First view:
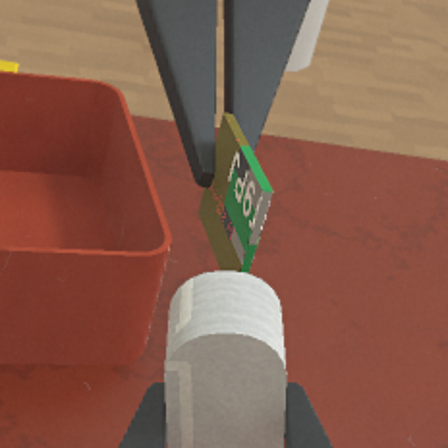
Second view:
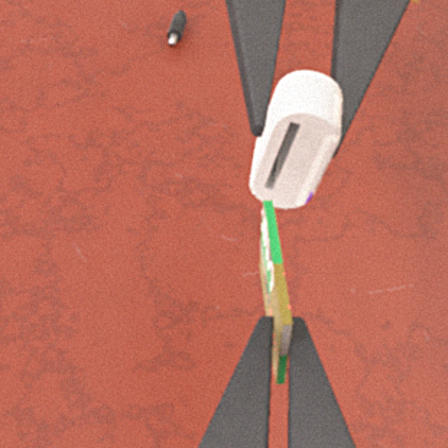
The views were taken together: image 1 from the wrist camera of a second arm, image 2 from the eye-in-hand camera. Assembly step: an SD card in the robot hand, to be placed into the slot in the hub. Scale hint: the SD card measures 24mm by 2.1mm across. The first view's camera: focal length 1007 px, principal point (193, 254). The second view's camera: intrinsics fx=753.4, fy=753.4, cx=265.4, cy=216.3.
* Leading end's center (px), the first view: (251, 246)
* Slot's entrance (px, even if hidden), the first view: (246, 353)
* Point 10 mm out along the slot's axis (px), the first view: (245, 316)
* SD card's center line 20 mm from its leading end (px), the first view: (227, 192)
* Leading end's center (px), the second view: (265, 234)
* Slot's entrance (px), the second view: (281, 157)
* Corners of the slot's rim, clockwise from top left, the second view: (290, 121), (300, 124), (273, 190), (263, 187)
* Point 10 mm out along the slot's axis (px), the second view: (277, 184)
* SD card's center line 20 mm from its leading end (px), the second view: (276, 306)
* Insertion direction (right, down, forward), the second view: [0.10, -0.73, 0.68]
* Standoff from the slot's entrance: 29 mm
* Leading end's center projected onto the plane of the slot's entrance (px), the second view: (277, 150)
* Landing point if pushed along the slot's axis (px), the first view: (256, 345)
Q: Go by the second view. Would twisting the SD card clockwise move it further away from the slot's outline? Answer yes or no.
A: No
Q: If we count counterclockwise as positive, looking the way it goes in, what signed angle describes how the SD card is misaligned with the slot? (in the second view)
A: 13.6°
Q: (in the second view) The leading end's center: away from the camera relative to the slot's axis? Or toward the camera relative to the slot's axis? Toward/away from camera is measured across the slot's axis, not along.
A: Toward
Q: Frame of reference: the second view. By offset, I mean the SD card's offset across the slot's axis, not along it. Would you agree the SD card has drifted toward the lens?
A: Yes
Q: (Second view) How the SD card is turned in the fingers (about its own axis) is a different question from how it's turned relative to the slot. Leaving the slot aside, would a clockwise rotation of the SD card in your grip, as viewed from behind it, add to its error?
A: Yes
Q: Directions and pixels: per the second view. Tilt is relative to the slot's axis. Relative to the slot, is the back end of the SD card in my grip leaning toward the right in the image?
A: Yes
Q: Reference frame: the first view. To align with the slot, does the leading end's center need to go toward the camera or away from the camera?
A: Away
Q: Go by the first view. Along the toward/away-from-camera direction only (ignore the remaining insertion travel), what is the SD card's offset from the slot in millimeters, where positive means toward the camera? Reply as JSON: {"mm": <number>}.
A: {"mm": 2}
